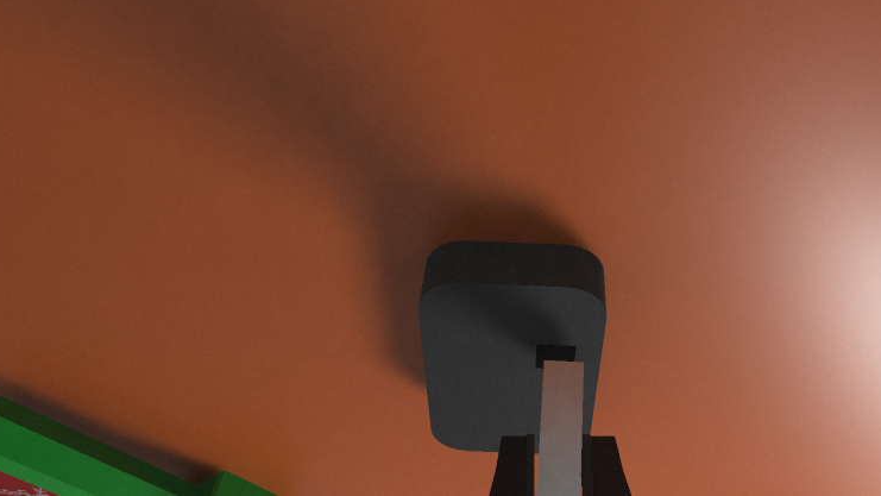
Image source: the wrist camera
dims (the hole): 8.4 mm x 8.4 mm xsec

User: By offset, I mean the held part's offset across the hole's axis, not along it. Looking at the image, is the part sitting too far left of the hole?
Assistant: No
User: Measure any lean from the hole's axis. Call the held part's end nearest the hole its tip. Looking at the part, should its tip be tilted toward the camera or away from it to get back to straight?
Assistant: away
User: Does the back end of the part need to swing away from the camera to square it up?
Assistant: No
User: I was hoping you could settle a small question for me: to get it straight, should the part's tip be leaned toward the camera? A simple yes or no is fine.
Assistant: No
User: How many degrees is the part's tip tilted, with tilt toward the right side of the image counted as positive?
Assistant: 2.2°
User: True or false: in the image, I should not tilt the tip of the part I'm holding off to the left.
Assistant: False
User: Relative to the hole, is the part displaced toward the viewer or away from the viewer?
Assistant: Toward the viewer
